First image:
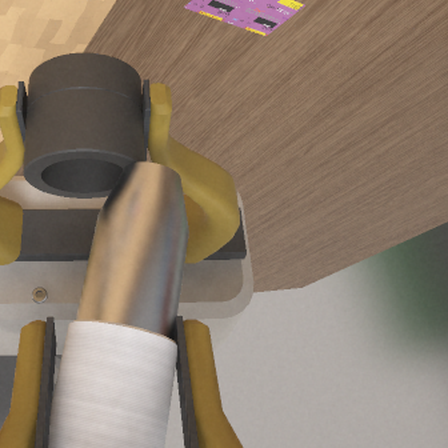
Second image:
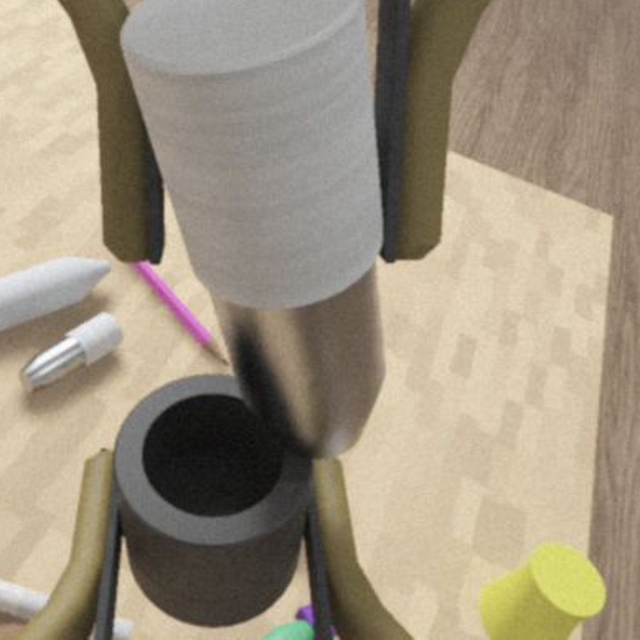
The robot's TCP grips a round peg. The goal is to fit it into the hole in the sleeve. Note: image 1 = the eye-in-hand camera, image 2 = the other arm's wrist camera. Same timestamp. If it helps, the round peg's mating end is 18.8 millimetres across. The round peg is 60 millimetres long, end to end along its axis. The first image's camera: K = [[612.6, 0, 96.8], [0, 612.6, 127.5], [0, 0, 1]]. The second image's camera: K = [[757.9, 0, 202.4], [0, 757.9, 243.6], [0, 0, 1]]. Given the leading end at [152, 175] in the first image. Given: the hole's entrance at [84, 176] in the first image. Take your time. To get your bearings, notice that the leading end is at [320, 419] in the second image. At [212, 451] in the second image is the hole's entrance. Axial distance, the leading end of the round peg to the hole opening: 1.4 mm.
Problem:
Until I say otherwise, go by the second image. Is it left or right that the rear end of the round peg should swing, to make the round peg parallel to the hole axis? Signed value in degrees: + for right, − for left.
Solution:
+12

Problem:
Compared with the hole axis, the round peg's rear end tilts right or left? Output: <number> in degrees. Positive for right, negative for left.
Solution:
-12

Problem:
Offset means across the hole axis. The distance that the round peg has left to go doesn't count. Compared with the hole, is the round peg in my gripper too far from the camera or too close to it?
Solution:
It's too far from the camera.

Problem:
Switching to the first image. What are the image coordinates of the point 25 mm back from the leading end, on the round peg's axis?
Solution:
[131, 291]

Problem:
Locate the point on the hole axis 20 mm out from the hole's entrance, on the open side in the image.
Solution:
[83, 267]

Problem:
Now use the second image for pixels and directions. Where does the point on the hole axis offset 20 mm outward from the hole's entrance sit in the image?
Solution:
[212, 353]

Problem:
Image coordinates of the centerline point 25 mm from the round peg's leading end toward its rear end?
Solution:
[294, 292]

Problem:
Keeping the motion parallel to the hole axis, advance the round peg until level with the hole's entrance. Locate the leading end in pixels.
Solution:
[319, 425]

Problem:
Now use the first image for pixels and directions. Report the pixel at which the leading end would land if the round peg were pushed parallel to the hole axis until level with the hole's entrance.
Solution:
[151, 168]
